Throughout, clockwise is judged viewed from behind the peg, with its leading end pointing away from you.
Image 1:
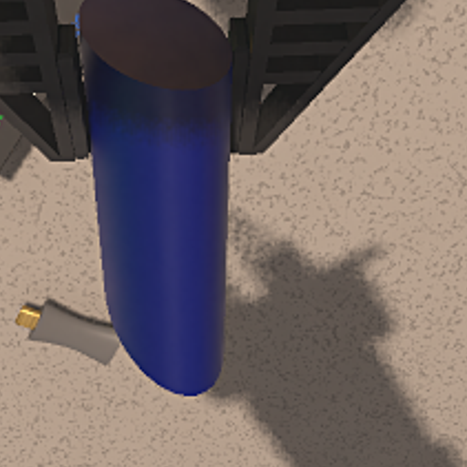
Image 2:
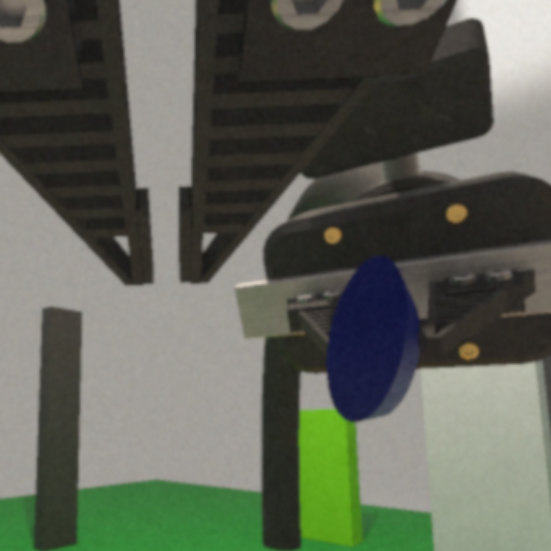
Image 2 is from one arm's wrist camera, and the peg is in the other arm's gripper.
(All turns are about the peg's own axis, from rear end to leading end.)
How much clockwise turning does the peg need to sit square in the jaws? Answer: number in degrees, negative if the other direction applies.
14
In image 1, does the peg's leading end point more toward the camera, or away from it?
Away
